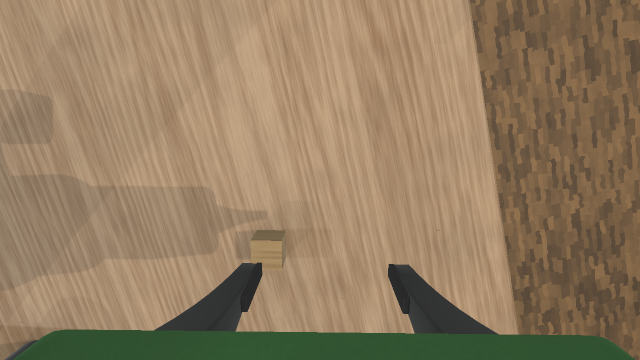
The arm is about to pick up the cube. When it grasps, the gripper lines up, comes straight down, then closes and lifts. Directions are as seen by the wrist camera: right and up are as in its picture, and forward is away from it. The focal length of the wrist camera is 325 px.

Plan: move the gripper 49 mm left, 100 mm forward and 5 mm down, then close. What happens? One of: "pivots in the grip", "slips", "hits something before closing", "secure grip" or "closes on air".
secure grip
